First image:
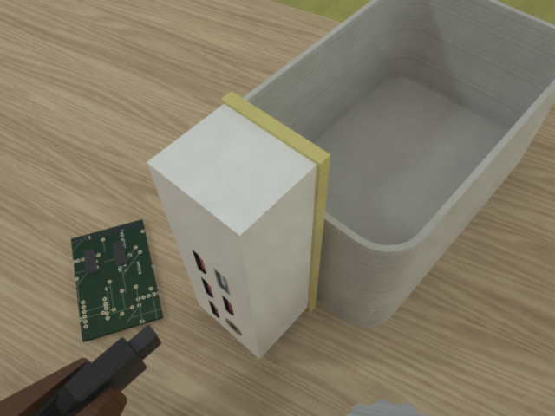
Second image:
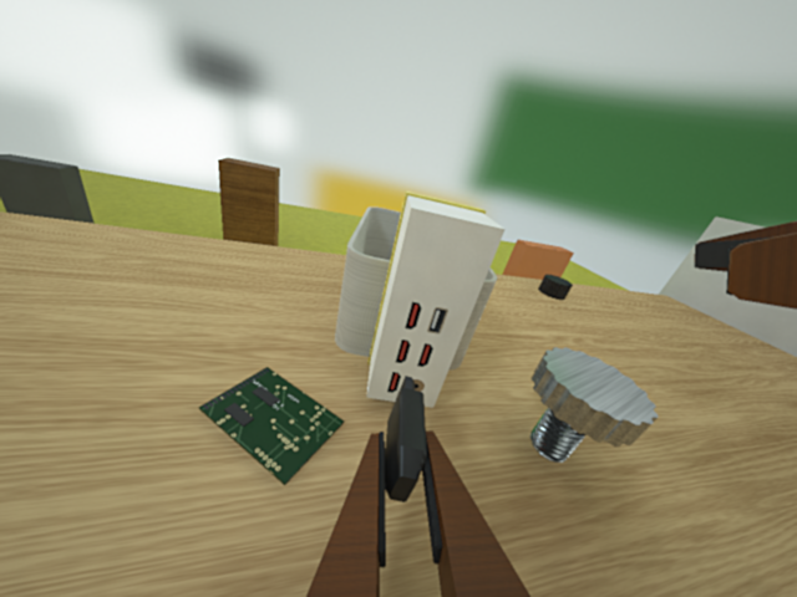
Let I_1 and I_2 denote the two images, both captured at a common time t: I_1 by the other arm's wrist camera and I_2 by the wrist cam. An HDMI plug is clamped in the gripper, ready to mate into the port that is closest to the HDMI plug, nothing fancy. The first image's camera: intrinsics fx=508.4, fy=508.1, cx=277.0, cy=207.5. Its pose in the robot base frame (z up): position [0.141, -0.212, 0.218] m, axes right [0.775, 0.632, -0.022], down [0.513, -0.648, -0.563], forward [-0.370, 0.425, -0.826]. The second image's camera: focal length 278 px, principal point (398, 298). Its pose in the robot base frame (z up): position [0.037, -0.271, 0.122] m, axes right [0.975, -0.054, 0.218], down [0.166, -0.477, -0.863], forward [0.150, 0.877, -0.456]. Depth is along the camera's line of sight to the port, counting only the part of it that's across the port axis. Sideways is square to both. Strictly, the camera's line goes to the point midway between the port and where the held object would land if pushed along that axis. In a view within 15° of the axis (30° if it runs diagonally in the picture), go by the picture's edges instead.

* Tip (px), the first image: (155, 335)
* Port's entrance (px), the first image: (207, 288)
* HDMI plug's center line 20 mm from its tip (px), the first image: (109, 374)
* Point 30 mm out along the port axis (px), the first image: (147, 345)
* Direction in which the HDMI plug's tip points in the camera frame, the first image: [0.71, -0.59, 0.39]
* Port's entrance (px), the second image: (403, 351)
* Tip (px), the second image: (405, 389)
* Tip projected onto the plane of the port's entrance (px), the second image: (404, 349)
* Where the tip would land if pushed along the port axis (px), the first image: (207, 286)
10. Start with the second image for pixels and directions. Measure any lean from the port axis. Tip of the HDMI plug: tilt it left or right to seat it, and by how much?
Left by 2.8°
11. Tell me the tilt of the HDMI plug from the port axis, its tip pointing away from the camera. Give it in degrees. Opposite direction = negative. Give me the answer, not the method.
0.9
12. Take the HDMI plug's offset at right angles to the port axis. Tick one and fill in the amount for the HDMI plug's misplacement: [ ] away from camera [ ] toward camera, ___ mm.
Toward camera, 1.7 mm
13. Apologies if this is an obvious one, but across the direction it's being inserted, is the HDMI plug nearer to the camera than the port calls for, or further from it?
nearer
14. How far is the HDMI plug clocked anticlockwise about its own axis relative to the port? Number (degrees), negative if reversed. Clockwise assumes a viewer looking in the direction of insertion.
-3.8
